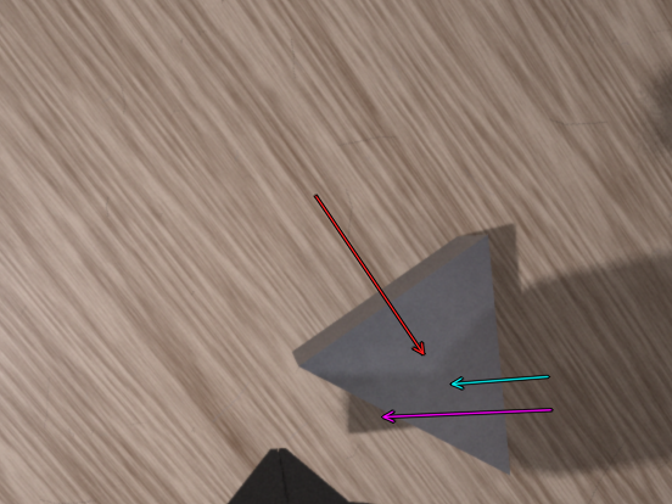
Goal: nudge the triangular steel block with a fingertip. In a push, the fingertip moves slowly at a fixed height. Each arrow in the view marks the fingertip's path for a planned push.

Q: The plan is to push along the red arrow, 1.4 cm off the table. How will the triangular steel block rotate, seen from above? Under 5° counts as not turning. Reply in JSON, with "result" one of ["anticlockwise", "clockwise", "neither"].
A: {"result": "neither"}

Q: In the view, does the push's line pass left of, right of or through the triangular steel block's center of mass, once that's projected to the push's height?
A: Through it

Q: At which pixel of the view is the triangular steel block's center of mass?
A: (420, 354)

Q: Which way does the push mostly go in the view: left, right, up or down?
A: down
